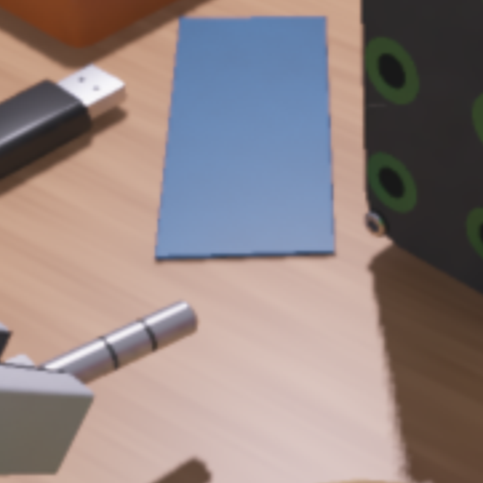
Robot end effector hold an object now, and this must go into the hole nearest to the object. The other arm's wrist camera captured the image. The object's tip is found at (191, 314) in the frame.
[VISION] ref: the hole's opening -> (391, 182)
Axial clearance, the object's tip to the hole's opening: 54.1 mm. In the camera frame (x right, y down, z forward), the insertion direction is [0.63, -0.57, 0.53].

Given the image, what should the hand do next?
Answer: Swing the object's back end 9° toward the bottom of the picture and 2° nearer to the camera, pivoting on its leading end. Move the object 1.6 mm toward the bottom of the picture and 2.3 mm further from the camera. Then slide it straight in.
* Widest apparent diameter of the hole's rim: 36 px
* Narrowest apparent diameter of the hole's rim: 21 px
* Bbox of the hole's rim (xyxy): [378, 166, 405, 198]
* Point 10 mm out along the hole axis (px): (358, 206)
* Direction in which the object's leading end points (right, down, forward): [0.74, -0.43, 0.51]
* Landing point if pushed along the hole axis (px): (392, 171)
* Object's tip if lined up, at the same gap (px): (192, 325)
